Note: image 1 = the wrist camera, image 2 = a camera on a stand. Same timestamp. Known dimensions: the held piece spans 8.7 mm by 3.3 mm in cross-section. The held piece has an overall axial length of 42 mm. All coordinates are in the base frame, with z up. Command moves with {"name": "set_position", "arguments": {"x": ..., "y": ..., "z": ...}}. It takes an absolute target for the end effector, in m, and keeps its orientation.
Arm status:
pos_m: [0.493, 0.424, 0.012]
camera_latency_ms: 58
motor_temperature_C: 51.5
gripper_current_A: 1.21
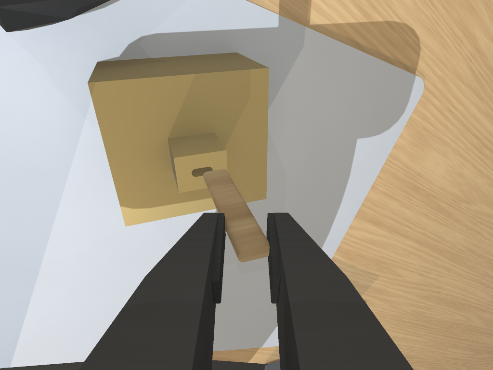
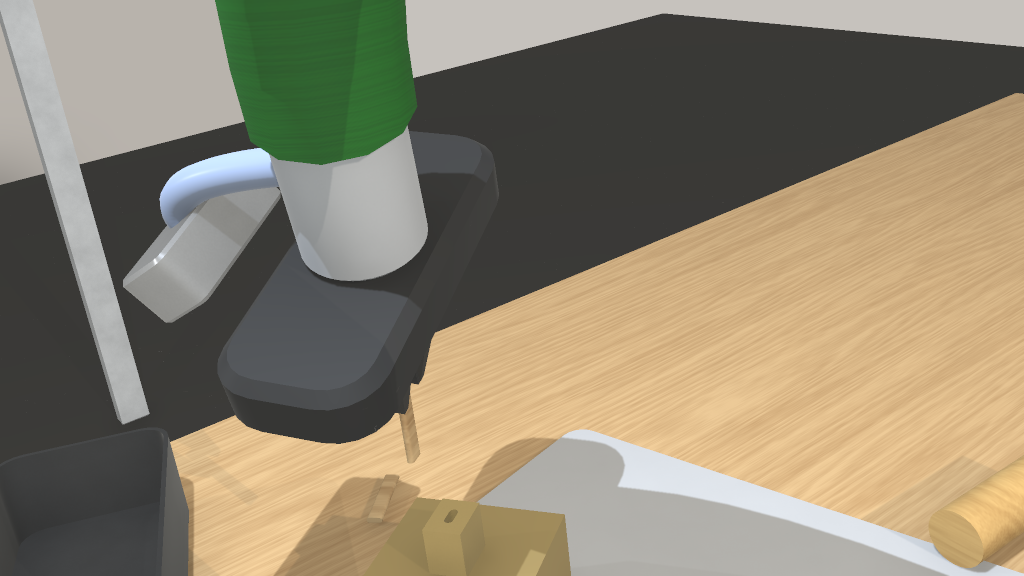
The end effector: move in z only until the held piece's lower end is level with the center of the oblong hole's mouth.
{"name": "set_position", "arguments": {"x": 0.493, "y": 0.424, "z": -0.016}}
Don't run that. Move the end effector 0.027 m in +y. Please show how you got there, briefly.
Now at [0.493, 0.424, 0.012]
Move by [0.000, 0.027, 0.000]
x: 0.493 + 0.000 = 0.493
y: 0.424 + 0.027 = 0.451
z: 0.012 + 0.000 = 0.012
Answer: {"name": "set_position", "arguments": {"x": 0.493, "y": 0.451, "z": 0.012}}
